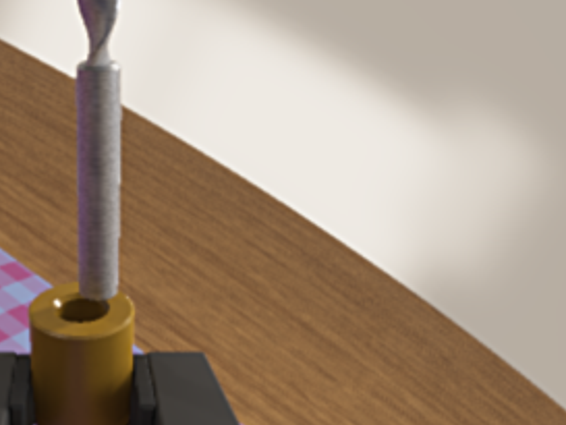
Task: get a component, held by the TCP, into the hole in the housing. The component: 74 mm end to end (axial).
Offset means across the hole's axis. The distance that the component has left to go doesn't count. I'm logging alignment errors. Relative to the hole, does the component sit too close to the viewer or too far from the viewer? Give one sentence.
It sits too far from the viewer.
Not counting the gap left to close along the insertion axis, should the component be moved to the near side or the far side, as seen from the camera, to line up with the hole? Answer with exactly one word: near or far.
near
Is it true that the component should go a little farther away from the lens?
No
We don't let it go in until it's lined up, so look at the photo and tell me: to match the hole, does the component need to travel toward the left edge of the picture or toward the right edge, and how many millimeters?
Toward the left edge, 2.4 mm
